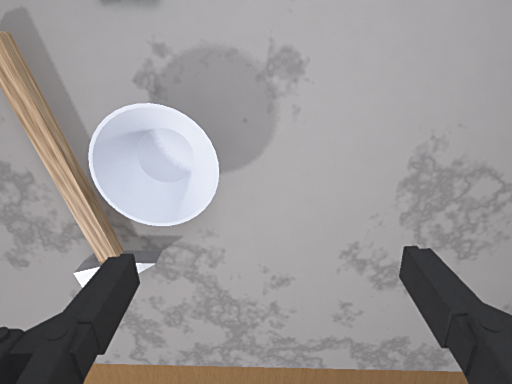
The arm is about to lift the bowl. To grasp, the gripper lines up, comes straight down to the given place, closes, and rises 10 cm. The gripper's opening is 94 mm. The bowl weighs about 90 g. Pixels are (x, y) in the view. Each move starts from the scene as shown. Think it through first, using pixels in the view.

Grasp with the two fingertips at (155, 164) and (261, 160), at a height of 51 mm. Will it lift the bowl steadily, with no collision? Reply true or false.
Way in: clear.
Between the pads: nothing. They close 8 mm short of it.
Answer: false

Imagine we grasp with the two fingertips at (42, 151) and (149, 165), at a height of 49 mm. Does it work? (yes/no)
Way in: clear.
Between the pads: nothing. They close 6 mm short of it.
Answer: no
